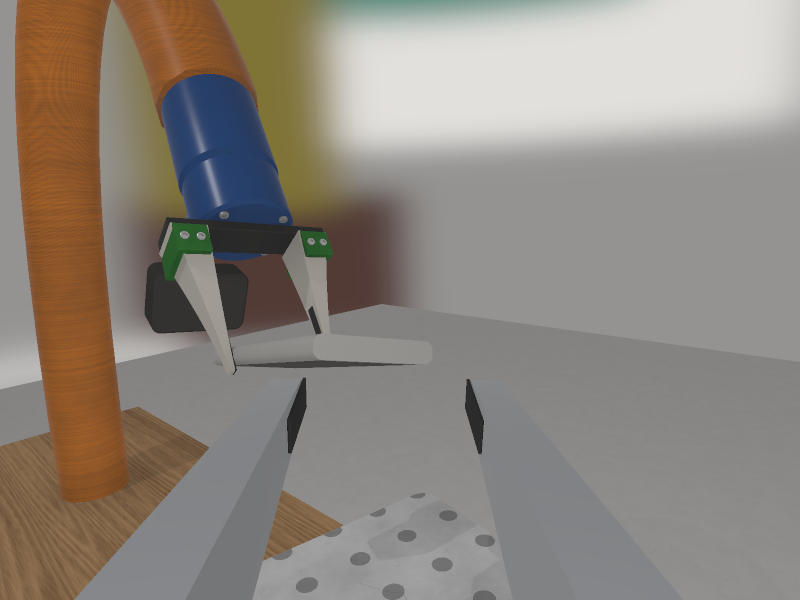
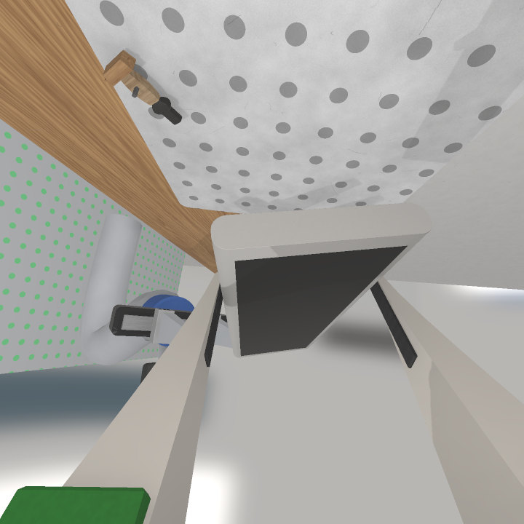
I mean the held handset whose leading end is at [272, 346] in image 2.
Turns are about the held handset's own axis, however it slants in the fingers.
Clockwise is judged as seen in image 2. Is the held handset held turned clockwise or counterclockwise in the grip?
Counterclockwise

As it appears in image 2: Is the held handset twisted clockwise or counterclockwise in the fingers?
Counterclockwise

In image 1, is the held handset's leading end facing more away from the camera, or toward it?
Toward

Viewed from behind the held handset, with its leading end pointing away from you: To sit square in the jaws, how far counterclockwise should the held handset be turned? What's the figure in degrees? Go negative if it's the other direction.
-8.1
